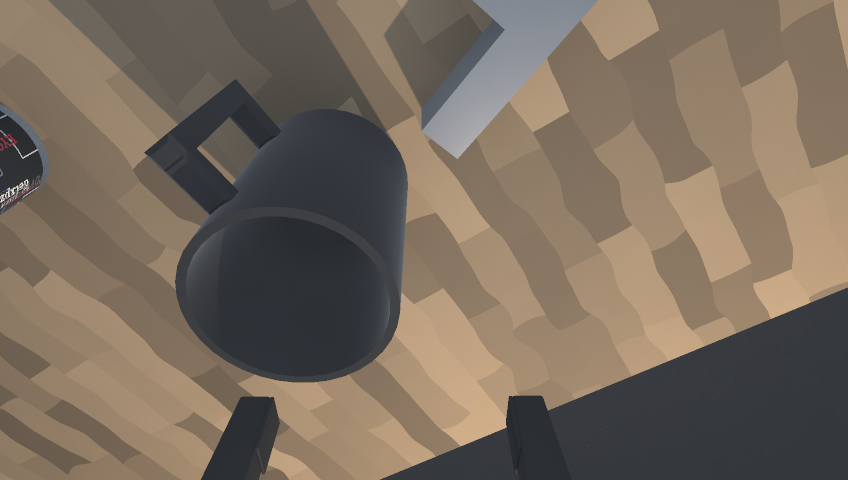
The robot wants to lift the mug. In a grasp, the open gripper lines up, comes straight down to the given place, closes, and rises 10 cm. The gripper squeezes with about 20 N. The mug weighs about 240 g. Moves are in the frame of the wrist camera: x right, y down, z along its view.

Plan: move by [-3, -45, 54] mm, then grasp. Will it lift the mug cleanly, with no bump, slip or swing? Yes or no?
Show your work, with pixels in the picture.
Open fingertips: [309, 251] and [478, 250]
Their height above the table: 70 mm
Way in: clear.
The fingers overlap it by 30 mm from their tips.
Width at the pads: 4 mm
Once gripped, the pads press on it about 5° from head-on.
Weight: about 240 g
Center of mass: [308, 214], 40 mm horizontally from the middle of where it's gripped
The pads can hold that.
Answer: Yes

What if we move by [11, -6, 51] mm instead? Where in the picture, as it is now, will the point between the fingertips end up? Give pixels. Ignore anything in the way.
[428, 350]

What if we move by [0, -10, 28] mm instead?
[397, 354]

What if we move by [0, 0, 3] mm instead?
[392, 406]

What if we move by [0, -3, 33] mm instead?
[397, 369]

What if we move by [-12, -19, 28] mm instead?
[363, 328]

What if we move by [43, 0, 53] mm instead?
[510, 364]
